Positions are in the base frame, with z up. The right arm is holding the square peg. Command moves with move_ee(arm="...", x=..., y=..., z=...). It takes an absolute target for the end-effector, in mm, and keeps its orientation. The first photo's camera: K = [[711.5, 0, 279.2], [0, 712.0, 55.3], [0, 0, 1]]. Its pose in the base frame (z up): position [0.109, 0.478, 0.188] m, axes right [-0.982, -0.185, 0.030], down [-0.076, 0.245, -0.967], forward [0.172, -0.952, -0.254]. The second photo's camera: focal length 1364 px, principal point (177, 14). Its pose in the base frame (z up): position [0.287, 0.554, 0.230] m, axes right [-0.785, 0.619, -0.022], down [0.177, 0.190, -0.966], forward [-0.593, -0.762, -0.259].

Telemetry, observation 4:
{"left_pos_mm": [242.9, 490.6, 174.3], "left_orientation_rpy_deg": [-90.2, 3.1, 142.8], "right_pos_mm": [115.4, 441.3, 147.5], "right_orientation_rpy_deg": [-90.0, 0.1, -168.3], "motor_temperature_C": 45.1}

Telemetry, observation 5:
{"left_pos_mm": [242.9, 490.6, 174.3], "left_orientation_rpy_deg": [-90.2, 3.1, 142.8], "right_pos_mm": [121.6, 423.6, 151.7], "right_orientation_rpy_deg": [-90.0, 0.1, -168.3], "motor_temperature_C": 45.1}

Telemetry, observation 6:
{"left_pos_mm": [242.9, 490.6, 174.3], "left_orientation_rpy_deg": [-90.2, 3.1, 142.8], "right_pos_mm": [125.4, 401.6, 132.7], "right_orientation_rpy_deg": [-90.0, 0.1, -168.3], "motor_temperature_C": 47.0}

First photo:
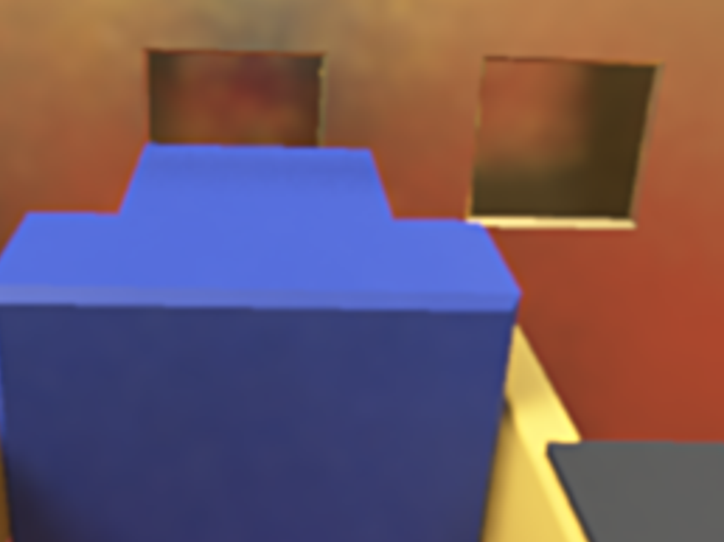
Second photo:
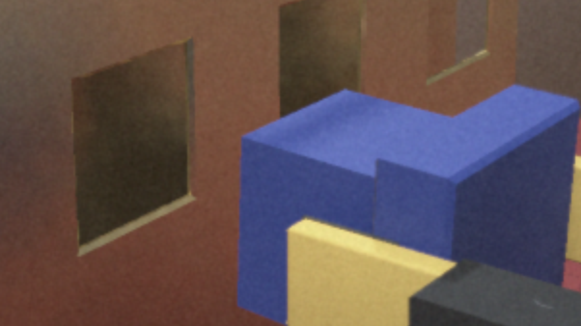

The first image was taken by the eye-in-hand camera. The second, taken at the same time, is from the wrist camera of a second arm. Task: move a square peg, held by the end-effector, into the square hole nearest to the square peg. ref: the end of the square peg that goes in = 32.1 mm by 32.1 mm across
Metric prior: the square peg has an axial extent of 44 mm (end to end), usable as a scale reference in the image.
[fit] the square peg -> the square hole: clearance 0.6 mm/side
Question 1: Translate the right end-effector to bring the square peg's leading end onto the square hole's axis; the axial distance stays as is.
move_ee(arm="right", x=130.0, y=402.6, z=136.7)
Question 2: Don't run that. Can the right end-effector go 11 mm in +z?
move_ee(arm="right", x=125.4, y=401.6, z=143.7)
